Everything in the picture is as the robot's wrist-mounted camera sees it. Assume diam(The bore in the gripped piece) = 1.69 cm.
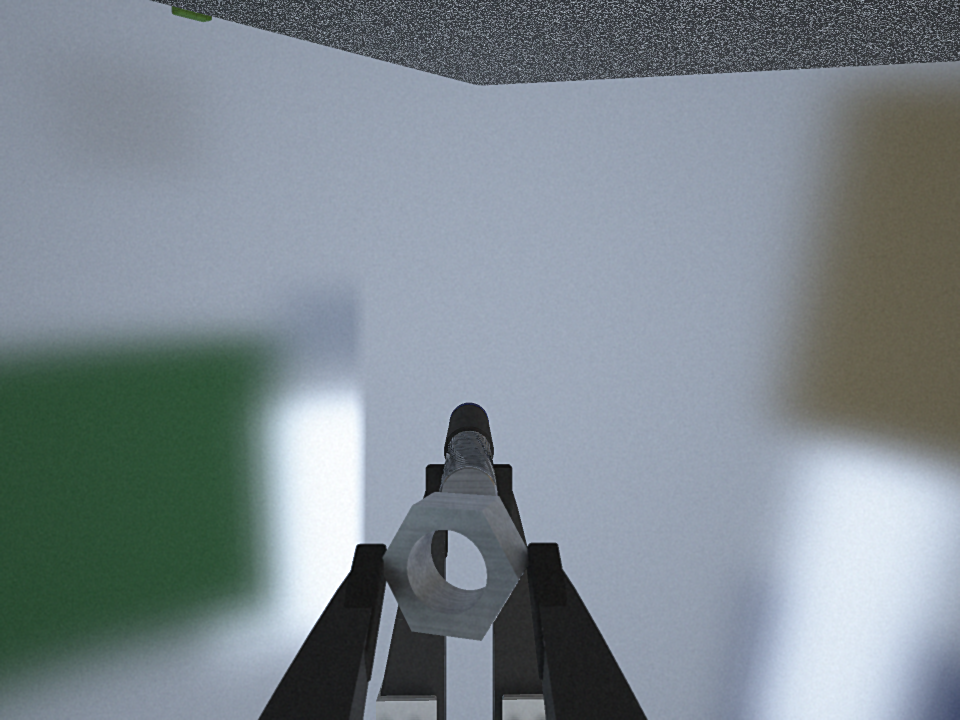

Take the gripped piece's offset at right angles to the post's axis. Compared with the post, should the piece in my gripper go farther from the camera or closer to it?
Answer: It should go closer to the camera.
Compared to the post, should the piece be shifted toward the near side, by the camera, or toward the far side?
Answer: Toward the near side, 5 mm.
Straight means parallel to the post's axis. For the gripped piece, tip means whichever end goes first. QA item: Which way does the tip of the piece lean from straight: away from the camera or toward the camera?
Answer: The tip leans 2° away from the camera.
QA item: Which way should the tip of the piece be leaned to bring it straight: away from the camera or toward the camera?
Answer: The tip should be leaned 2° toward the camera.
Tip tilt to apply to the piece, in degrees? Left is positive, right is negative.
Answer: +17°
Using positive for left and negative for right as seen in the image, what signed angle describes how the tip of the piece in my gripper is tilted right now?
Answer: -17°
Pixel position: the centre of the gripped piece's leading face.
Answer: (466, 551)
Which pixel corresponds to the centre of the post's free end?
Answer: (468, 495)
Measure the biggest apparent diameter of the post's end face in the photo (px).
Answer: 54 px
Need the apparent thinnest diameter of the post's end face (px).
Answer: 53 px
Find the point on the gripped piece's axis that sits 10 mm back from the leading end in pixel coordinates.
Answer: (452, 566)
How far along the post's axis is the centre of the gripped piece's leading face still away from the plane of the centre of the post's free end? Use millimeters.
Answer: 29 mm
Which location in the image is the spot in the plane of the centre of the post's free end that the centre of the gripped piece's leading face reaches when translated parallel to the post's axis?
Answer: (467, 513)
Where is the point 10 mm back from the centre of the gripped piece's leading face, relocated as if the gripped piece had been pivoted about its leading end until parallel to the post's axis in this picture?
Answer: (466, 569)
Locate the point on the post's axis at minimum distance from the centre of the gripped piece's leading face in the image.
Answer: (468, 530)
